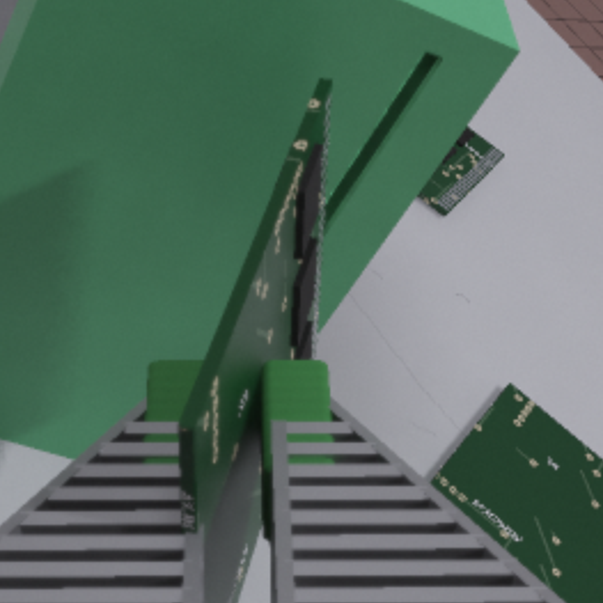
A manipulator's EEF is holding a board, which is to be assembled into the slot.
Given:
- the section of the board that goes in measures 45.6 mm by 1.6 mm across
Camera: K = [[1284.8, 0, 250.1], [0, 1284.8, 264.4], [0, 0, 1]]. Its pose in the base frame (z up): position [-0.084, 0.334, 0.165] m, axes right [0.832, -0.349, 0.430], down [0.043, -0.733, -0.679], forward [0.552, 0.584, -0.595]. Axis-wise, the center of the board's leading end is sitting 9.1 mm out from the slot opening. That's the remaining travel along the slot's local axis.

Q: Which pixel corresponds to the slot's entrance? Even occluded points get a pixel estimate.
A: [348, 184]
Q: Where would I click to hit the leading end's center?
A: [318, 225]
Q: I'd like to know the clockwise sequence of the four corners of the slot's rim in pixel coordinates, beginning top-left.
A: [425, 54], [438, 60], [281, 294], [270, 290]
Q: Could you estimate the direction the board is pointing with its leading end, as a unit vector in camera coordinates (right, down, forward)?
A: [0.24, -0.61, 0.75]
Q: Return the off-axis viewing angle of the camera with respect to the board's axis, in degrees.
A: 38.3 degrees
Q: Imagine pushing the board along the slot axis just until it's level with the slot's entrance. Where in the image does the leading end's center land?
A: [314, 183]
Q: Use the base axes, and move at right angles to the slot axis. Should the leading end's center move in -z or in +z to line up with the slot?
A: +z
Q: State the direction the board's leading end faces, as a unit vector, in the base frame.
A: [0.59, 0.80, 0.07]
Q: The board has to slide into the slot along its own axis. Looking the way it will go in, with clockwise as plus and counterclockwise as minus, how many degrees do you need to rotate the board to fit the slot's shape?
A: +25.2°
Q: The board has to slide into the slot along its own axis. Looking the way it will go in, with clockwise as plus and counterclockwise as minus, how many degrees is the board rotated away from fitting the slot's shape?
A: -25.2°
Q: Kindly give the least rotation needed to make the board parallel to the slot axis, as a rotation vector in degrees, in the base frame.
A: [-4, 1, 15]
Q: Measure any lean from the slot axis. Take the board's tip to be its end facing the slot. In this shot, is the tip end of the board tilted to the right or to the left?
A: It's tilted to the right.
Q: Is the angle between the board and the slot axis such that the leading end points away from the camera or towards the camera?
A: Away
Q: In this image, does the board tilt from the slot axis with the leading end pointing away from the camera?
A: Yes
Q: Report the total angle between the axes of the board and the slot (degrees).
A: 15.4 degrees
